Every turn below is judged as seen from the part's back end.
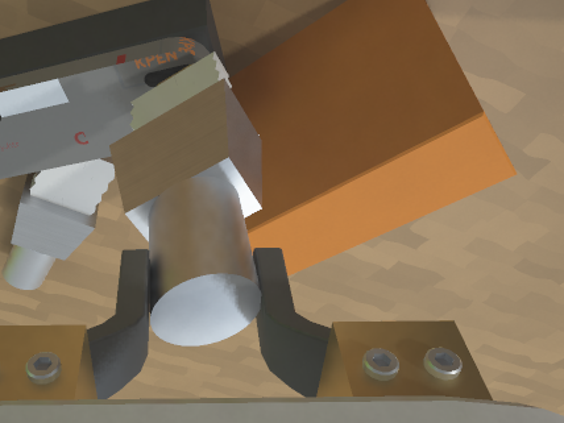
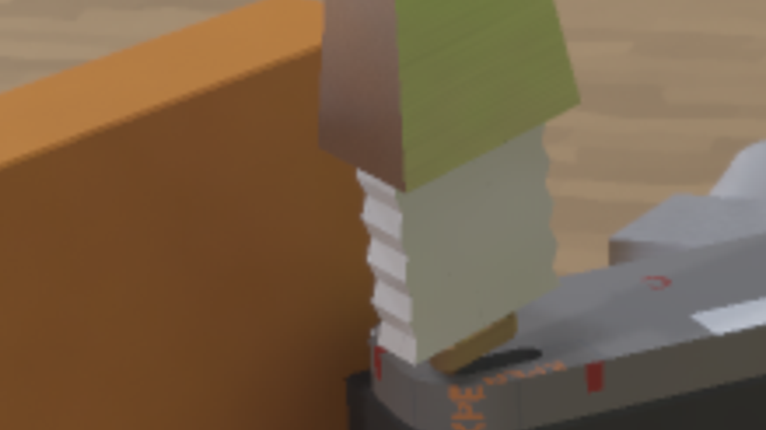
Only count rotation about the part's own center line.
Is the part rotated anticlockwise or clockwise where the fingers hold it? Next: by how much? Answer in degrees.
Anticlockwise, 31°
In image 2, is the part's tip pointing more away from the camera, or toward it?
Away
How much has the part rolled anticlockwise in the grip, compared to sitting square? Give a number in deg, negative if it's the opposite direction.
31
